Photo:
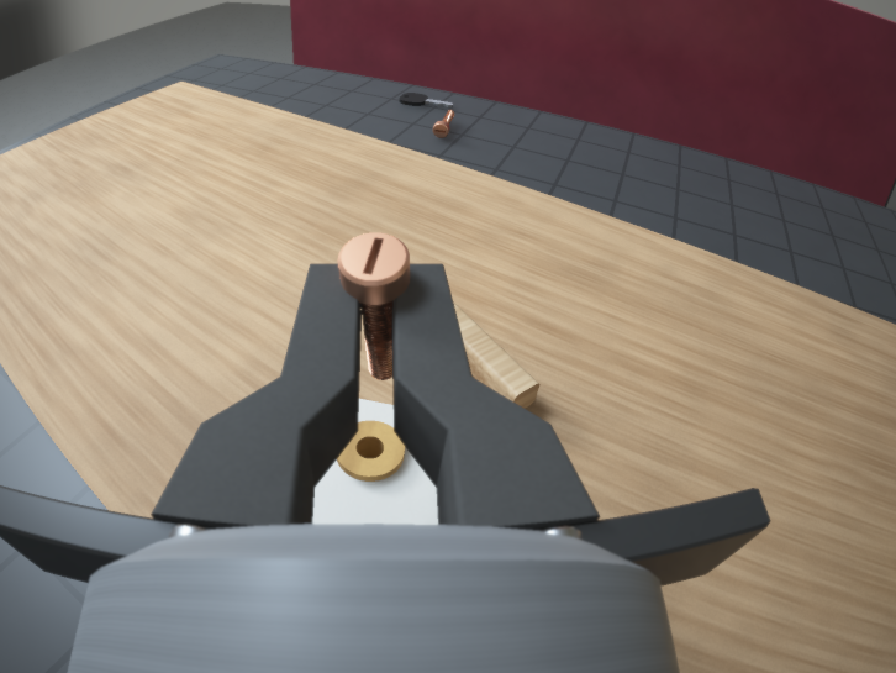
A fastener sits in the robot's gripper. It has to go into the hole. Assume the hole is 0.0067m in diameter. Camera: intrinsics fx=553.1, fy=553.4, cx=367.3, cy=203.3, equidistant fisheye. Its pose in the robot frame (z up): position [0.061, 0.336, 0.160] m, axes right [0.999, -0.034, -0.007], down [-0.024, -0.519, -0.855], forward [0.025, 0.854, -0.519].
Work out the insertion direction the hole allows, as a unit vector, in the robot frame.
[0.00, 0.00, -1.00]
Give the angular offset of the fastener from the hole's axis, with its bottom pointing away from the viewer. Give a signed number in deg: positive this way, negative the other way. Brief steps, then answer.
If it were straight, the fastener would be seen about 42° from end-on
It's seen about 31° from end-on
Its tail end leans 42 - 31 = 11° toward the viewer, so its bottom points away from the viewer
Answer: 11
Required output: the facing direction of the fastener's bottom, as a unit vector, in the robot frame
[0.06, 0.19, -0.98]
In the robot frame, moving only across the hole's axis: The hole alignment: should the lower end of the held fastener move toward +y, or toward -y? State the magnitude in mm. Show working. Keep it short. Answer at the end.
Move to the right ≈ -2.8 mm, along [1.00, -0.05, 0.00]
Move away from the viewer ≈ -1.2 mm, along [0.05, 1.00, 0.00]
y: -2.8 × -0.05 + -1.2 × 1.0 = -1.1 mm
Answer: 1.1 mm -y
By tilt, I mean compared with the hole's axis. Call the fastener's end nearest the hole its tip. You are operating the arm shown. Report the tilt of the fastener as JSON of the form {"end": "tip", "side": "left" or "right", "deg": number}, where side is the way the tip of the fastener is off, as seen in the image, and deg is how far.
{"end": "tip", "side": "right", "deg": 3}
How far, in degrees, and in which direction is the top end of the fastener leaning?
3° to the left
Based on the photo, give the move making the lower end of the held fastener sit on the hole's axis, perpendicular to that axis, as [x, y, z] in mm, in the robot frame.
[-2.8, -1.0, 0.0]
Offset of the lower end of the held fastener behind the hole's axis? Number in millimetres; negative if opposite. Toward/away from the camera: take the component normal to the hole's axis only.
1.2
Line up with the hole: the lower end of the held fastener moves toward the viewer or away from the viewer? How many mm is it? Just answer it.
1.2 mm toward
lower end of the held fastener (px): (383, 368)
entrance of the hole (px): (370, 447)
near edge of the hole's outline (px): (369, 458)
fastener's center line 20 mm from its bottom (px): (378, 311)
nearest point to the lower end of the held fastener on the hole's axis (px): (369, 373)
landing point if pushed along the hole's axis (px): (381, 443)
